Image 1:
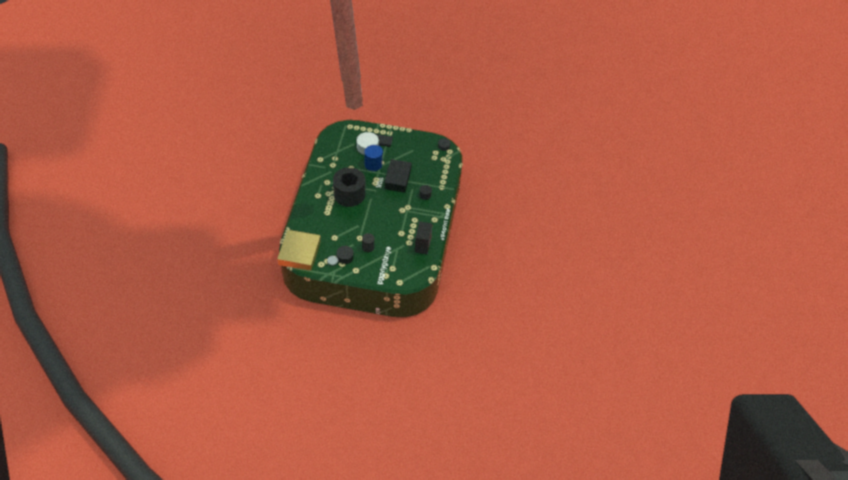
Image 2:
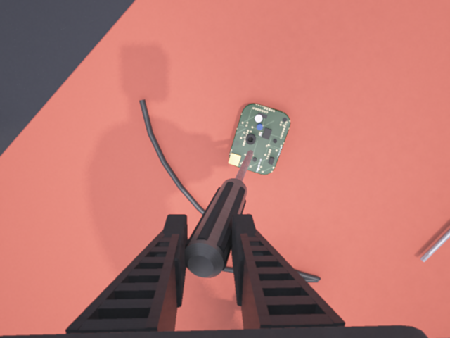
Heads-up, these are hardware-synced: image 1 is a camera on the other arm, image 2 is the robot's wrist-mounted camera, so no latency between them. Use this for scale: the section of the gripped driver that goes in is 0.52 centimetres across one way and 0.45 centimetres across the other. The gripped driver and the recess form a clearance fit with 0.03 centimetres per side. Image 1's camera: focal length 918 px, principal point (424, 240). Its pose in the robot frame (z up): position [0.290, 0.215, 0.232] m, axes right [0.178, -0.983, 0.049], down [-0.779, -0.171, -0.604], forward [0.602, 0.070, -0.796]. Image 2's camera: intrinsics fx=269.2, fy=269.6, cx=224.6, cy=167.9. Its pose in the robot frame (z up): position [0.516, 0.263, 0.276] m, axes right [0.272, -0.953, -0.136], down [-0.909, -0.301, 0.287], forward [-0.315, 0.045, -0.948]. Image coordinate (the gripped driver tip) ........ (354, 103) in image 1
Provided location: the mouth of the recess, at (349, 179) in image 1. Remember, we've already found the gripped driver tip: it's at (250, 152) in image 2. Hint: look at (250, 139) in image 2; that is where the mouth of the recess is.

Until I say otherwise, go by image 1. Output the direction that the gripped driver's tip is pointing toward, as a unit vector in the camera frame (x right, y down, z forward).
[0.02, 0.55, 0.84]

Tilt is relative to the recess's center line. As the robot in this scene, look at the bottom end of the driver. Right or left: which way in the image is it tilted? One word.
right

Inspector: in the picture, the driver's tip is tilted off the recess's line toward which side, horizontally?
Right

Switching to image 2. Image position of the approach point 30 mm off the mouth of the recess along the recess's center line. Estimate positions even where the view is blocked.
(248, 146)

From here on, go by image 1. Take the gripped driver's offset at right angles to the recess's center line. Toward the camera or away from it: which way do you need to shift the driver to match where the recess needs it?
Away

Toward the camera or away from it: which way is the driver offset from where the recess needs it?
Toward

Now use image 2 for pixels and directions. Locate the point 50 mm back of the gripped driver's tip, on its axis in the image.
(241, 174)

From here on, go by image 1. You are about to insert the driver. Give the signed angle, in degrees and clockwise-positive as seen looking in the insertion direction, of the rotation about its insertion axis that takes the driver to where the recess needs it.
+14°

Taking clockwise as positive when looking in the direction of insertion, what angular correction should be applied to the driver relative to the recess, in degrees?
14°

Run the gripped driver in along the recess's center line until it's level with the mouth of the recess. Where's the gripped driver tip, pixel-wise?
(355, 189)

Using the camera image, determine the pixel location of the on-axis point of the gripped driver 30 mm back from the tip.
(343, 19)

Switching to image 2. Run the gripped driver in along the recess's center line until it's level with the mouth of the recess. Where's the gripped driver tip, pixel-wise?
(252, 144)

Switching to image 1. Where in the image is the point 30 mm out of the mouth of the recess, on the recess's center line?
(347, 107)

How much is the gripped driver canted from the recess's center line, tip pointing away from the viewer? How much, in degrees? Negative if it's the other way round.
4

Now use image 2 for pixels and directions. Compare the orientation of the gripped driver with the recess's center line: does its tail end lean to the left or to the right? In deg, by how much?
left, 5°

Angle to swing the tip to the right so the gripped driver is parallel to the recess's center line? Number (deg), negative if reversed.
-5
